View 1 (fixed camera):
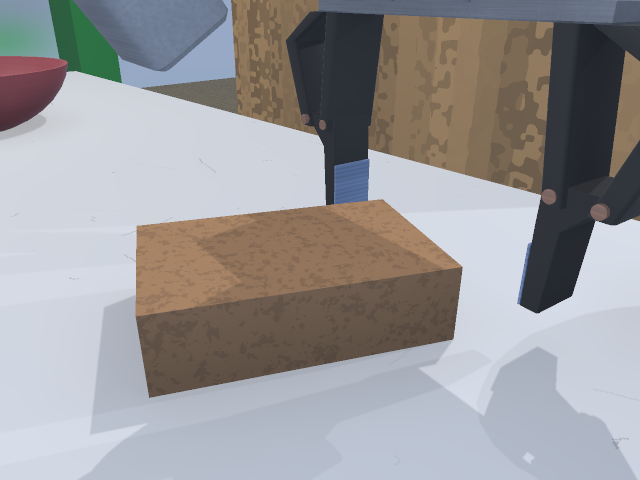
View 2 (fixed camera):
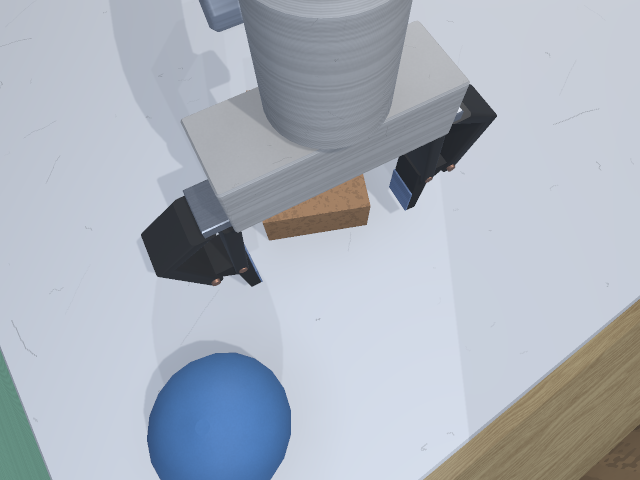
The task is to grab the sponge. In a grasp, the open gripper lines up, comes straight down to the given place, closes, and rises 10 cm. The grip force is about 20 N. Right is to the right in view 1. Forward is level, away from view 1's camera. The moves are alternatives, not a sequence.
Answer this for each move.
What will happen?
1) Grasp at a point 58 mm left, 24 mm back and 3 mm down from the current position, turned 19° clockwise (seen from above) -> It's held firmly, and lifts cleanly.
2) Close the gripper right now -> It slips out as the fingers close.
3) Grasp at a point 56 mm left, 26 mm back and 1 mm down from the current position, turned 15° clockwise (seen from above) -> It's held firmly, and lifts cleanly.
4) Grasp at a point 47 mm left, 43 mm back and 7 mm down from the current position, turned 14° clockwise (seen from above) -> A finger hits the sponge on the way in.
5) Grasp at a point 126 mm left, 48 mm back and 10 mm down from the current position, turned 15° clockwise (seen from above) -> The fingers miss it, and close on air.
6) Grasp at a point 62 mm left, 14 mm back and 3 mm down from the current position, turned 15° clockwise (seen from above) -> It's held firmly, and lifts cleanly.
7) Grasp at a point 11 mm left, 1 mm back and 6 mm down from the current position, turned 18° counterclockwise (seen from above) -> It slips out as the fingers close.
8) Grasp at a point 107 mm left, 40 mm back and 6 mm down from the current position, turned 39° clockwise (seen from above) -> It slips out as the fingers close.
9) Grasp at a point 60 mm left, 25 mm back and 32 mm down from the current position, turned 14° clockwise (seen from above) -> A finger hits the table on the way in.
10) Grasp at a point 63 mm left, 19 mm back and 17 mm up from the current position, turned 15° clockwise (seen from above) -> The fingers miss it, and close on air.
